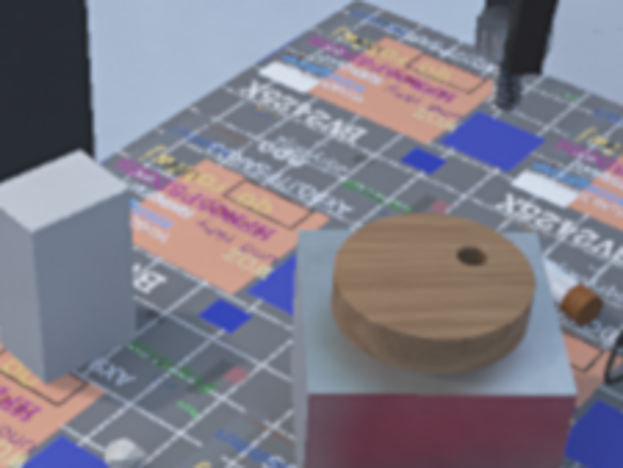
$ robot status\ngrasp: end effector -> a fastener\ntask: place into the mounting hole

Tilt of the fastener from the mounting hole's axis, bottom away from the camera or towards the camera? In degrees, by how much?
Hard to tell from this view: somewhere between 21 degrees towards and 7 degrees away. I'd look again from closer, or from another side.
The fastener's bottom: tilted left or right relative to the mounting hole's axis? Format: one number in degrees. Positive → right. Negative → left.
1
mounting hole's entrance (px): (472, 255)
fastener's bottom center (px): (505, 104)
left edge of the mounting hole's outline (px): (457, 253)
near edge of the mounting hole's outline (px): (471, 264)
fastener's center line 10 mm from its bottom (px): (508, 81)
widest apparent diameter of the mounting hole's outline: 31 px
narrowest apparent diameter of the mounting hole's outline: 18 px
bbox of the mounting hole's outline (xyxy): [457, 245, 488, 264]
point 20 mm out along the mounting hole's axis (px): (478, 215)
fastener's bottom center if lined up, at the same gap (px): (495, 104)
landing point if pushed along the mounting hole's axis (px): (481, 255)
